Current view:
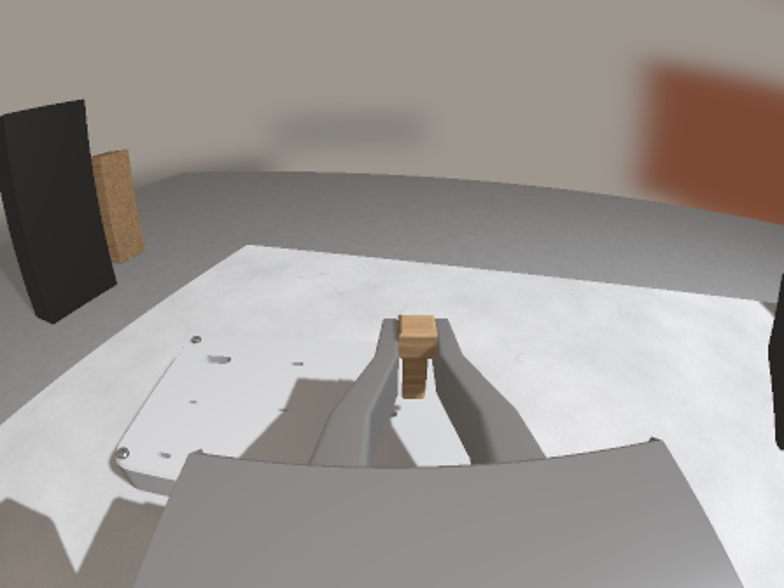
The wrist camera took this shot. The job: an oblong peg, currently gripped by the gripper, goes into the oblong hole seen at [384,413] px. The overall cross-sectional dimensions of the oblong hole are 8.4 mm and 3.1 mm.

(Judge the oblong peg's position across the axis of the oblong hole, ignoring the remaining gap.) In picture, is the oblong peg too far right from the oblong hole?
Yes
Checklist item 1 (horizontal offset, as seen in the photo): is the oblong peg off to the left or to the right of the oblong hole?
Right
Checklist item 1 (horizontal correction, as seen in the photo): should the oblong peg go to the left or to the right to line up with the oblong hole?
Left
